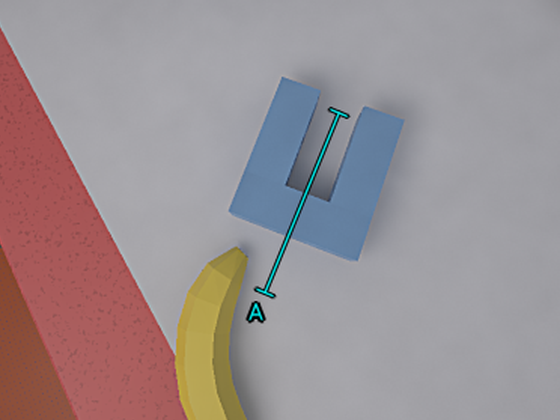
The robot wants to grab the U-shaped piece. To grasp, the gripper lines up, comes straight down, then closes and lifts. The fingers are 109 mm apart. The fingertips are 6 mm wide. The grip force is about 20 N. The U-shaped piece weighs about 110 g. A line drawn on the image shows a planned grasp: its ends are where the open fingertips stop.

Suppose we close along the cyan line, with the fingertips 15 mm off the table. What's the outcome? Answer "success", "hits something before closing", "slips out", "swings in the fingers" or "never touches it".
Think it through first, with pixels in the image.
Open fingertips: [265, 292] and [338, 112]
Way in: clear.
The fingers overlap it by 13 mm from their tips.
Width at the pads: 23 mm
Once gripped, the pads press on it head-on.
Weight: about 110 g
Center of mass: [313, 175], 26 mm horizontally from the middle of where it's gripped
The pads can hold that.
Answer: success
